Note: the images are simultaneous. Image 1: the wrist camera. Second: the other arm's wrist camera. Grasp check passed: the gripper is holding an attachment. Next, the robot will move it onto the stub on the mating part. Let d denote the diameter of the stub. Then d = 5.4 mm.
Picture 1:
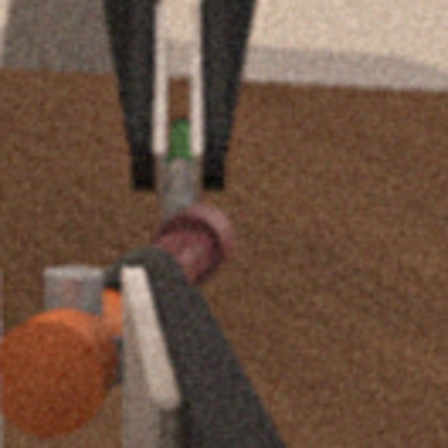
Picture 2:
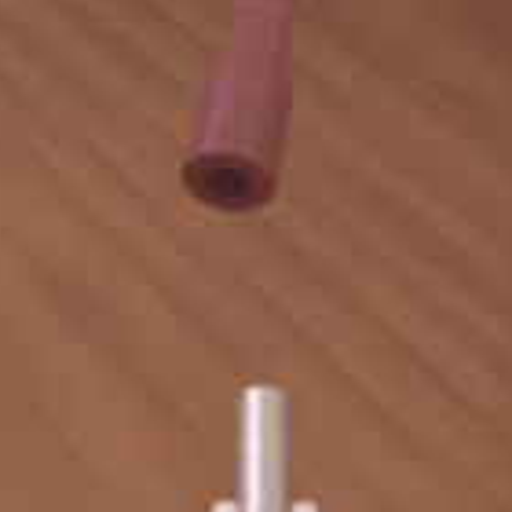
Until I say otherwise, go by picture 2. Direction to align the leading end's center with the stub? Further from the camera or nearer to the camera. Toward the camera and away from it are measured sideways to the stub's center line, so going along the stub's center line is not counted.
Further
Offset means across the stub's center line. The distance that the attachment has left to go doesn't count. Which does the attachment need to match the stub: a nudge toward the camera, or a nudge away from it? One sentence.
It needs a nudge away from the camera.
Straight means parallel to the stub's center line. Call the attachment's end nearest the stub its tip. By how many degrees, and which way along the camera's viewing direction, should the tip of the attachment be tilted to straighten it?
3° toward the camera
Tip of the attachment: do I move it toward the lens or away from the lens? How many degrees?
Toward the lens, 3°
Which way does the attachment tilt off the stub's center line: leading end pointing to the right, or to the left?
Left
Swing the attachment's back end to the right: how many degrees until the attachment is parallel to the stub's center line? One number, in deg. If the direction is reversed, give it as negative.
-9
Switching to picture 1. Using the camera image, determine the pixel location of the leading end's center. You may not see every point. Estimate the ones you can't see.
x=200, y=237
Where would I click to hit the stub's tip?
x=177, y=219
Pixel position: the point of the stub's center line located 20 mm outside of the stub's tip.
x=176, y=240
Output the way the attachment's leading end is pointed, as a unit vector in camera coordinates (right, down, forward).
[0.22, -0.10, 0.97]
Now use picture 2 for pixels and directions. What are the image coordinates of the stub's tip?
x=263, y=400
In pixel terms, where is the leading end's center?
x=227, y=183
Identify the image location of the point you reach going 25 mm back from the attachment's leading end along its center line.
x=260, y=28
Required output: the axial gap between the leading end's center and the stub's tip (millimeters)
29.1 mm
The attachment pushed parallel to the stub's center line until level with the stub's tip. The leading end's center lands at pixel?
x=224, y=388
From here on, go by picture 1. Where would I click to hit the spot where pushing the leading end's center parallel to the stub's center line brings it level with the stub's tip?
x=199, y=207
